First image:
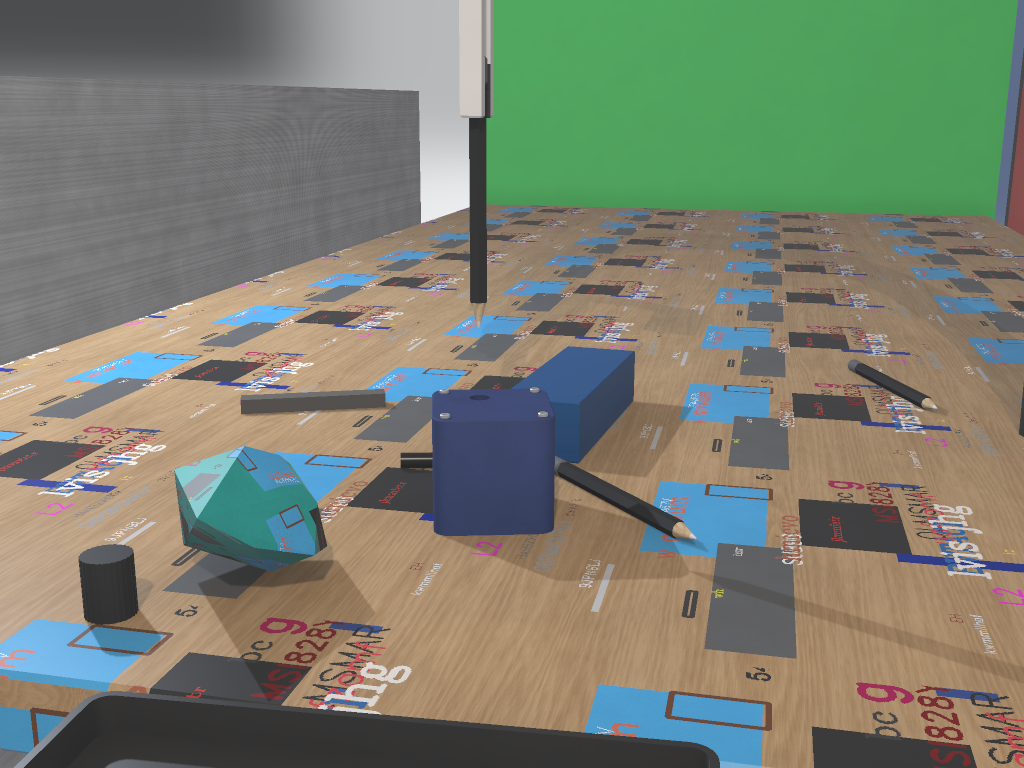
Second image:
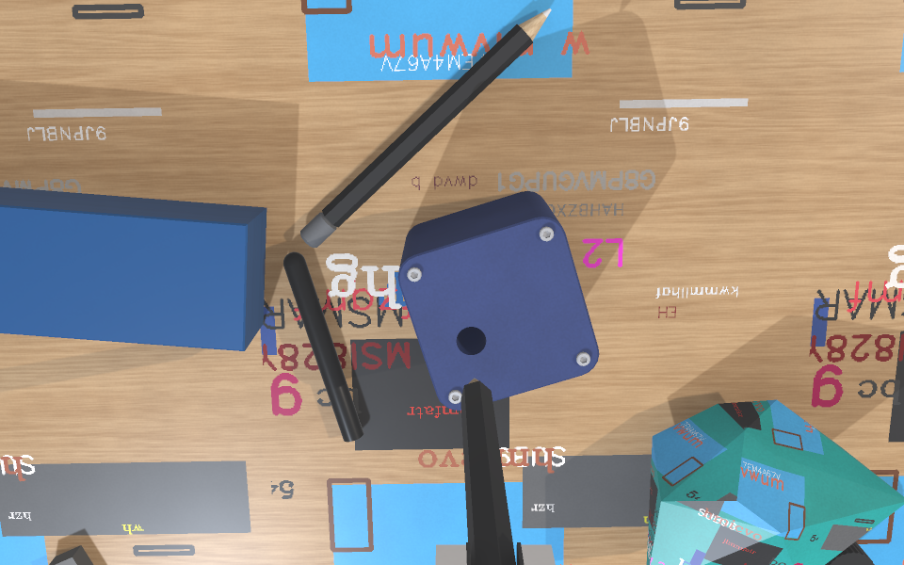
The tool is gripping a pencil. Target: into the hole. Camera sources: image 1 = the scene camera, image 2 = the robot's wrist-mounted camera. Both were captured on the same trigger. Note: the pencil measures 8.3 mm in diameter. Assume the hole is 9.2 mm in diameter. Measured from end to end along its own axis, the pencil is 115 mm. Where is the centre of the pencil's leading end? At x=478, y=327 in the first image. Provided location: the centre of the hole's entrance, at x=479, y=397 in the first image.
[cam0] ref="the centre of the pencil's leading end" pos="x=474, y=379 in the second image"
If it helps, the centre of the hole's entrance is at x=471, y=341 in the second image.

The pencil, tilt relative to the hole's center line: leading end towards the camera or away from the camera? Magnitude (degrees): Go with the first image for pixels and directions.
0.2 degrees away
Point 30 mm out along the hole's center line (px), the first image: x=479, y=331
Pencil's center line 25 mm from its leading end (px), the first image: x=478, y=270
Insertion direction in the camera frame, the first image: [0.00, 0.97, 0.24]
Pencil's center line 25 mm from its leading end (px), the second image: x=478, y=416
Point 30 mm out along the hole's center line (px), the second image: x=474, y=375
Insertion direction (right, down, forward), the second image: [0.00, -0.24, 0.97]
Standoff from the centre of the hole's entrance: 32.0 mm
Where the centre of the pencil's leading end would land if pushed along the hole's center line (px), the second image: x=471, y=342
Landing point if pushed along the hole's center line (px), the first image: x=478, y=397
